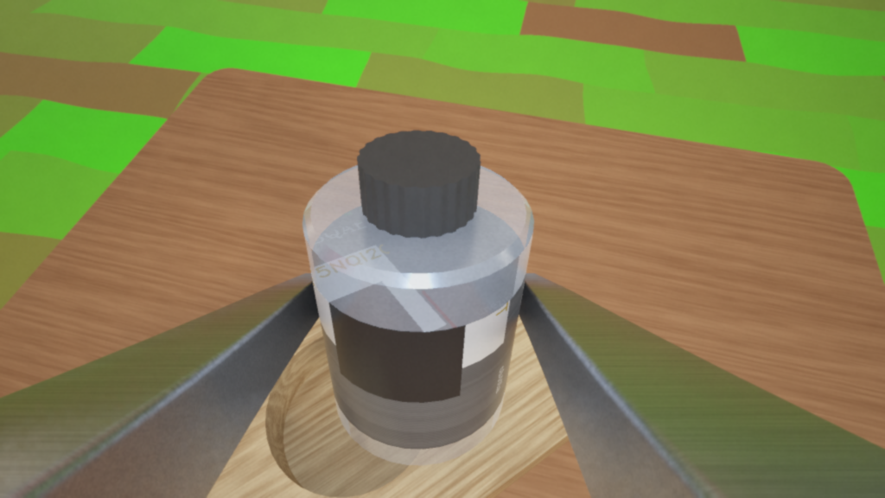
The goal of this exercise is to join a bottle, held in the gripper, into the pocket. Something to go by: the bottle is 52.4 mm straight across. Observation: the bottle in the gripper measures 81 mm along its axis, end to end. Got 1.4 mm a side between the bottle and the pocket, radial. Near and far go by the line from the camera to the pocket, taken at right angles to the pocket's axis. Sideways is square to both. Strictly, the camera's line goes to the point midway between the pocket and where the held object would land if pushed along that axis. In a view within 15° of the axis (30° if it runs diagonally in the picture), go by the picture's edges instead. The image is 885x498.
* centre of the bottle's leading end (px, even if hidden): [420, 388]
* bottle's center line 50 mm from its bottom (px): [419, 267]
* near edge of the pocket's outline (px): [373, 491]
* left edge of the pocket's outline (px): [266, 435]
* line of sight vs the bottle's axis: 35.7 degrees
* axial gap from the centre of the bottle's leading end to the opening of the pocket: 9.7 mm
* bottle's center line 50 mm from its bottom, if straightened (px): [411, 315]
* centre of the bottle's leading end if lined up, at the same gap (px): [345, 395]
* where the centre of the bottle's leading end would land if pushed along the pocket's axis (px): [421, 398]

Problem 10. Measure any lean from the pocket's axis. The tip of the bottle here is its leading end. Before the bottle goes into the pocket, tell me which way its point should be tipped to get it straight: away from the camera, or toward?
Away

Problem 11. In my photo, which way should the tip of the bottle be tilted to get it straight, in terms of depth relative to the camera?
Away from the camera

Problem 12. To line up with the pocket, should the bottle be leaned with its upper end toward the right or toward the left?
Its upper end should be leaned toward the left.

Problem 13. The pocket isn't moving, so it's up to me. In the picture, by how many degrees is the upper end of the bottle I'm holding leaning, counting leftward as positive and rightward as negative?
-7.3°
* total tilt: 16.9 degrees
